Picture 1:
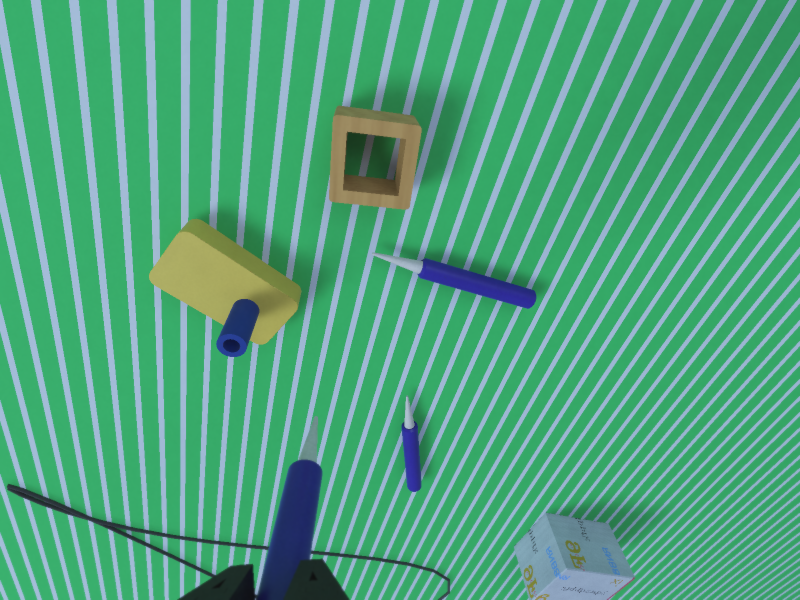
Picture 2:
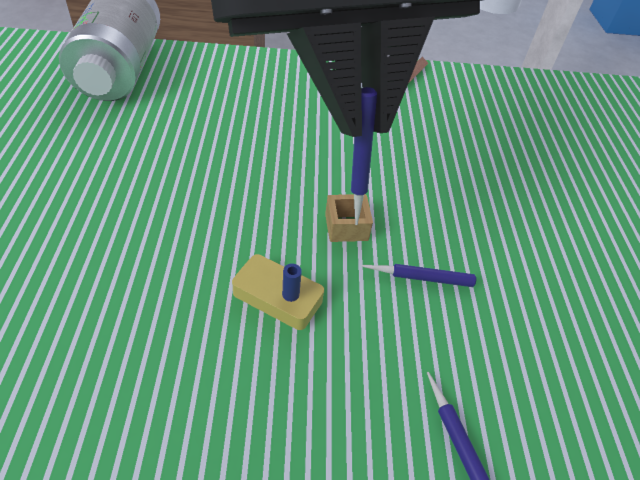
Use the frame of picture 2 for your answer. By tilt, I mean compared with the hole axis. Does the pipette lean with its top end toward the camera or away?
away
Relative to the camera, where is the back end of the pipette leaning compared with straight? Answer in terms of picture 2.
Away from the camera
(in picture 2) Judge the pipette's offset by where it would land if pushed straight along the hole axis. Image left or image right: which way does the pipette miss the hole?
Image right
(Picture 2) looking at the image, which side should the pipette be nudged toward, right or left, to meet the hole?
left
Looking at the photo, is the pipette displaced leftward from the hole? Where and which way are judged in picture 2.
No
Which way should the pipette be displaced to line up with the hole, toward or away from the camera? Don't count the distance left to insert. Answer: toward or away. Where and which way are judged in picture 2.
toward
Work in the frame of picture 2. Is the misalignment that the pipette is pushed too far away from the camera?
Yes
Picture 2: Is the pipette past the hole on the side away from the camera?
Yes
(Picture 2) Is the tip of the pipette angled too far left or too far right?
Too far right
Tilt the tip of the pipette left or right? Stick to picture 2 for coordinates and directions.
Left
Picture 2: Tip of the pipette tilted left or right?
Right
